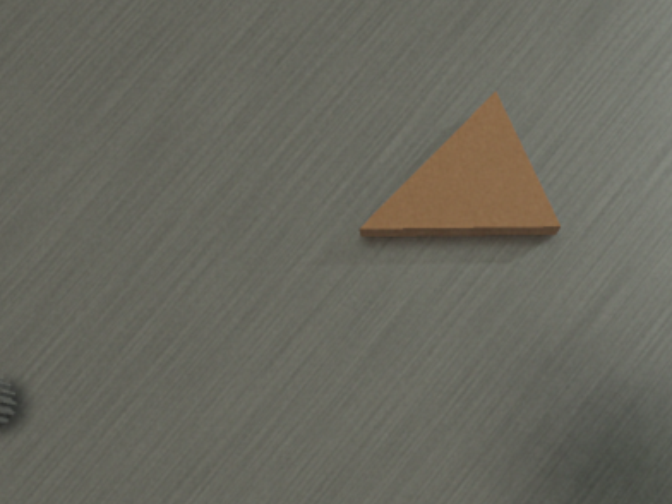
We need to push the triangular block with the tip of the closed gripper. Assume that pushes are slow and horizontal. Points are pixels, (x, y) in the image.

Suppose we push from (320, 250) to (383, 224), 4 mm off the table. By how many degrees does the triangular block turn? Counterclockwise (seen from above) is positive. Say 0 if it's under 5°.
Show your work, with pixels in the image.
In the image, it goes mostly right.
The center of mass is at (471, 186).
The push's line passes through the center of mass.
Pushing right, through the center of mass, slides it with almost no turn.
Answer: 0
